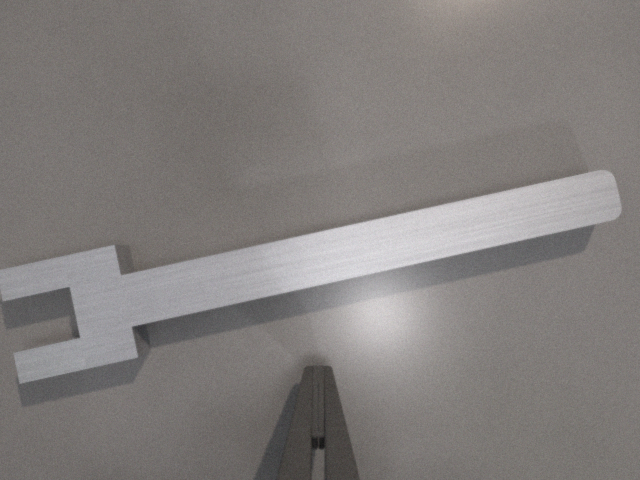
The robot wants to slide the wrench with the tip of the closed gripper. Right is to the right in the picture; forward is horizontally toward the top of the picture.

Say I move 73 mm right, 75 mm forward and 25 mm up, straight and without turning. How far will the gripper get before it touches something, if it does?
All the way

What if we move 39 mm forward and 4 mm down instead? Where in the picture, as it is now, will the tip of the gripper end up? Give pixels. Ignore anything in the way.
[318, 256]

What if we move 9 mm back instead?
[319, 397]
